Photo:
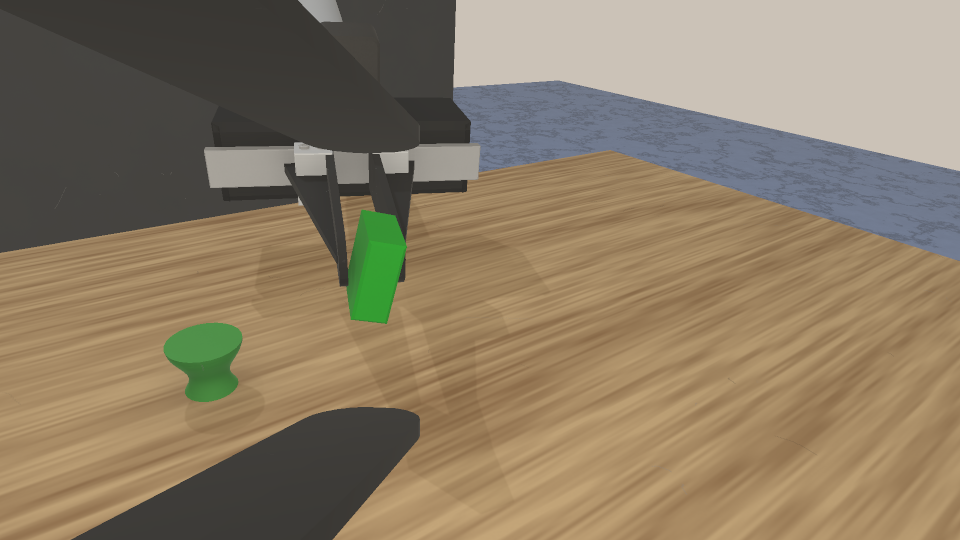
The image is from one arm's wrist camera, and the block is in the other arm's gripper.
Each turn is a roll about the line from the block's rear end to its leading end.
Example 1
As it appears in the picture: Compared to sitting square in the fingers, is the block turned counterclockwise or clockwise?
clockwise

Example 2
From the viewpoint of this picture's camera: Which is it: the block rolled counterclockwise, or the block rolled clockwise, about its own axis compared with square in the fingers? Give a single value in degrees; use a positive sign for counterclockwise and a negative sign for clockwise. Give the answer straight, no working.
-14
